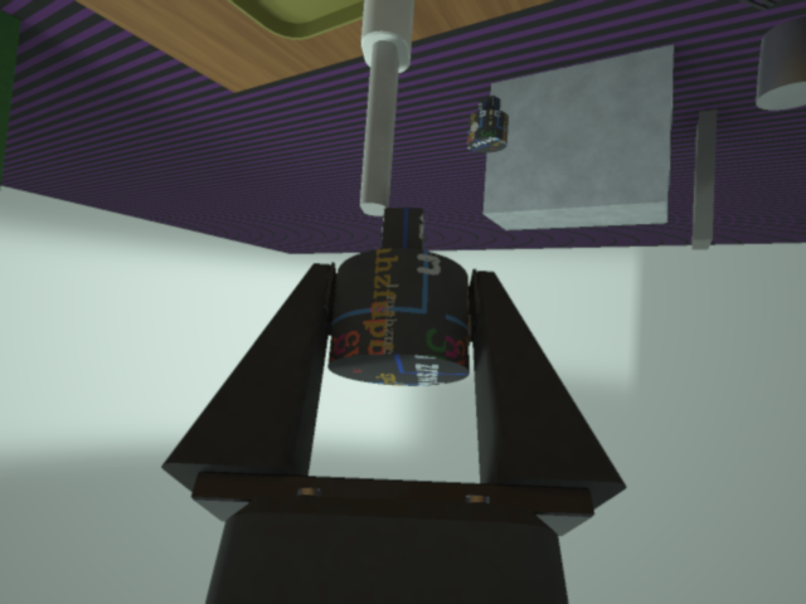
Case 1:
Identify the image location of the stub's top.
[374, 209]
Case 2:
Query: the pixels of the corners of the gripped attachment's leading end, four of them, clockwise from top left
[383, 207], [423, 207], [424, 239], [389, 239]
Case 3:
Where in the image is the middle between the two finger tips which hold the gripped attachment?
[403, 280]
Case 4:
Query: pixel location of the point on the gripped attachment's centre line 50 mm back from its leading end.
[398, 368]
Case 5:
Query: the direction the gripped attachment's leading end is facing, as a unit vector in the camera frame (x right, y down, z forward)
[0.04, -0.93, 0.36]
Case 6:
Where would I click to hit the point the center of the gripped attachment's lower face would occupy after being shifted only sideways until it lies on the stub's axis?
[373, 222]
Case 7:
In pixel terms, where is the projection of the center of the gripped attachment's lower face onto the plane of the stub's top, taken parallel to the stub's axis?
[406, 211]
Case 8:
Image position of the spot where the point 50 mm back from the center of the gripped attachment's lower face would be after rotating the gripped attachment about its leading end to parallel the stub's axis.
[394, 370]
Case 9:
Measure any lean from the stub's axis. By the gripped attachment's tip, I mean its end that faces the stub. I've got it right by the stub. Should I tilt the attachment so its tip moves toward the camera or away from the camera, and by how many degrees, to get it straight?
Tip toward the camera, 18°
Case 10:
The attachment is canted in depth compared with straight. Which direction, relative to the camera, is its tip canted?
Away from the camera
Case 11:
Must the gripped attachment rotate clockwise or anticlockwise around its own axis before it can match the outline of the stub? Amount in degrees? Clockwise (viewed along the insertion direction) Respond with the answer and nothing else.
0 deg
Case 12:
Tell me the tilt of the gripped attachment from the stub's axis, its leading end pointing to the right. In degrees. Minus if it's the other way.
-1
